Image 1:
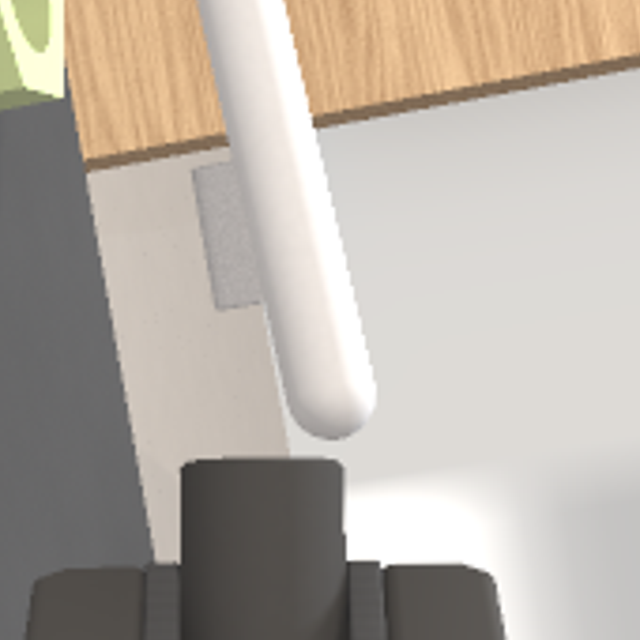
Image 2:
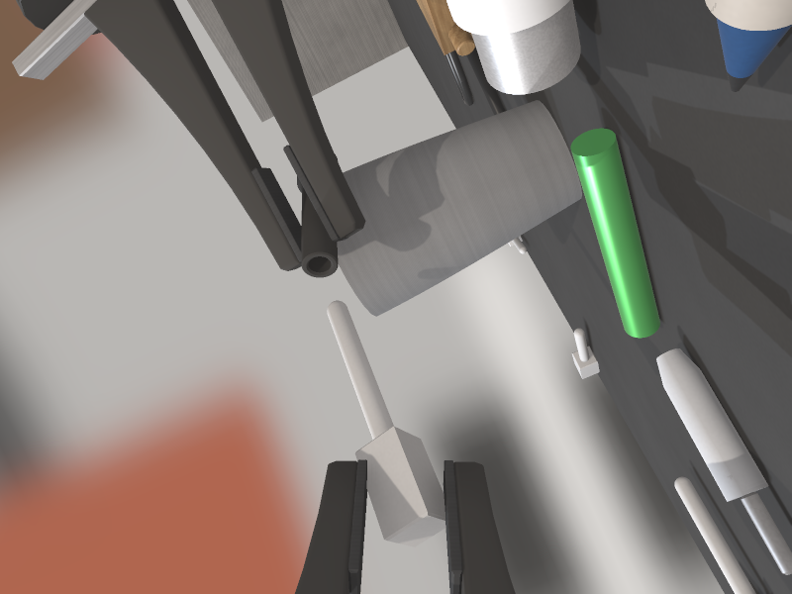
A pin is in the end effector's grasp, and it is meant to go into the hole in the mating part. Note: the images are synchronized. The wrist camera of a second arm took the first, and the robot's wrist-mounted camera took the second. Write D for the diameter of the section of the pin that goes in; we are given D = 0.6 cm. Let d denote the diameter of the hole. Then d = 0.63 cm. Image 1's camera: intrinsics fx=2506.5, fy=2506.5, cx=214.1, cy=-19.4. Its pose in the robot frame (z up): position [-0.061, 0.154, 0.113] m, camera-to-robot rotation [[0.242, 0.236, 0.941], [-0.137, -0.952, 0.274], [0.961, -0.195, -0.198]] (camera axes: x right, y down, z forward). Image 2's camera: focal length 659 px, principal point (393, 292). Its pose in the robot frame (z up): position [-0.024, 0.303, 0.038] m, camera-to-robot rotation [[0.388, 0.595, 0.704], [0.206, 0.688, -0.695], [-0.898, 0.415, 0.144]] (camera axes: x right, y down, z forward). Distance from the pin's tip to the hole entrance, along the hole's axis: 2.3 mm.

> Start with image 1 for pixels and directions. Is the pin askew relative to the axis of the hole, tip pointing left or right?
Right

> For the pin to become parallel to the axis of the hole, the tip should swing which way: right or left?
Left

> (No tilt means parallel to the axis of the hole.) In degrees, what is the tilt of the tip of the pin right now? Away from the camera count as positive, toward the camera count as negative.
-8°

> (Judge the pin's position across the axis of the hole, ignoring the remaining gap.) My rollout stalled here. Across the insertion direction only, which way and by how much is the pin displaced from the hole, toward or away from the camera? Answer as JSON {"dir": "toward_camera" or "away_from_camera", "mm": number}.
{"dir": "away_from_camera", "mm": 12.8}

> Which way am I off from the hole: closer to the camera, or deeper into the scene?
Deeper into the scene.

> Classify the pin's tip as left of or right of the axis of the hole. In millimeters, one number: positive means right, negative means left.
5.1
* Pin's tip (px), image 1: (340, 437)
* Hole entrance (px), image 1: (261, 461)
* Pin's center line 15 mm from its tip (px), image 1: (291, 225)
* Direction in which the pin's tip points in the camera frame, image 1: [0.21, 0.90, -0.37]
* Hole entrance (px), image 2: (319, 266)
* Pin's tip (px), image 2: (334, 303)
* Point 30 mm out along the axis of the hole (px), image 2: (321, 353)
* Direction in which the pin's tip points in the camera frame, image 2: [-0.32, -0.70, 0.64]
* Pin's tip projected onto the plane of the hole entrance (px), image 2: (334, 297)
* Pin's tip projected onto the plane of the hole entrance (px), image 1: (341, 472)
